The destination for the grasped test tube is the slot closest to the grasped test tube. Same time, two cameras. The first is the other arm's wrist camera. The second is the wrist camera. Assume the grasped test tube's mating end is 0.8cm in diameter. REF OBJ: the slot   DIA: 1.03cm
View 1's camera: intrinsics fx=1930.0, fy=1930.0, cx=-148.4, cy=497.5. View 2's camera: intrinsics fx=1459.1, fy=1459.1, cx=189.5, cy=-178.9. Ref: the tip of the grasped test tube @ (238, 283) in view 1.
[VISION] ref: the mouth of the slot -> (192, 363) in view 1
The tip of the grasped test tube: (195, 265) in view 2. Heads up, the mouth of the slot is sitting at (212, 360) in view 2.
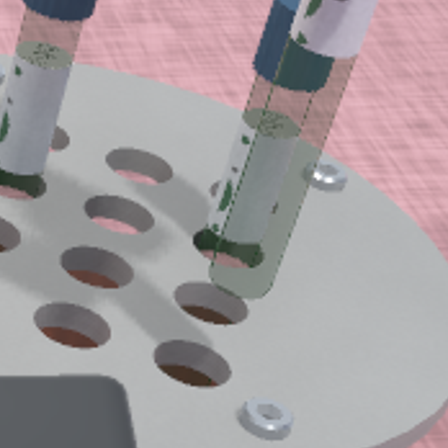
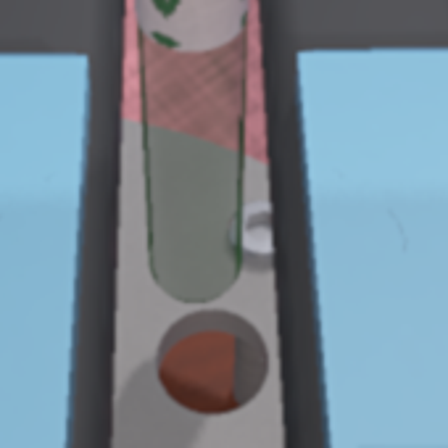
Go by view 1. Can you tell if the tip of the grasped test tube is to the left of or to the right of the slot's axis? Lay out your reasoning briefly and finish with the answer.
Tip at (238, 283), slot at (192, 363)
Gap along the axis ≈ 12.7 mm
Pushed straight in, it lands at (209, 365)
Its miss has a component of 16.5 px right
Scale that way ≈ 7.85 px/mm
Offset = 16.5 / 7.85 = 2.1 mm
Answer: Right
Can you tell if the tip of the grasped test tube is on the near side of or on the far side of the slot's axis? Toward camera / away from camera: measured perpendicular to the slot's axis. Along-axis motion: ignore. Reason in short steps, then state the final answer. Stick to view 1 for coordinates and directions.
View 1: tip at (238, 283), slot at (192, 363)
View 2: tip at (195, 265), slot at (212, 360)
Let g be the gap along the axis, d the offset away from view 1's camera, and s the offset to the right in view 1
s ≈ 2.1 mm
In view 1 it looks 11.3 mm out along the axis: 0.85 g + 0.53 d = 11.3
In view 2 it looks -1.4 mm across the axis (right is positive): -0.96 d - 0.28 s = -1.4
Solving: g = 12.8 mm, d = 0.8 mm
Answer: Far side
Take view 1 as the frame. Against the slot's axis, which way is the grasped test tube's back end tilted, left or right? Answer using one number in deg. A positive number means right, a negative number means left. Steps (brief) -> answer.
Tip at (238, 283)
30 mm back along its center line: (315, 65)
If it were straight, that would be at (315, 65)
The difference has a component of 0.0 px right
At about 8.79 px/mm, that's 0.0 / 8.79 = 0.0 mm
Its back end leans asin(0.0 / 30) = 0° that way
Answer: 0
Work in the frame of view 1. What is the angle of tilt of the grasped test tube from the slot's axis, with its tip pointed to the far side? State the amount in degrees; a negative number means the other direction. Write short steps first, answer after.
Tip at (238, 283)
30 mm back along its center line: (315, 65)
If it were straight, that would be at (315, 65)
The difference has a component of 0.0 px to the far side
At about 3.49 px/mm, that's 0.0 / 3.49 = 0.0 mm
Its back end leans asin(0.0 / 30) = 0° that way
Answer: 0
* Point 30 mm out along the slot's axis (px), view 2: (212, 162)
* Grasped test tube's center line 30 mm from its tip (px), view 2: (192, 37)
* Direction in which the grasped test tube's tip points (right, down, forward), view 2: [0.01, 0.75, 0.66]
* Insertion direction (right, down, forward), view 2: [0.01, 0.75, 0.66]
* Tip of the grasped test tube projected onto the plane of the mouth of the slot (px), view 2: (196, 342)
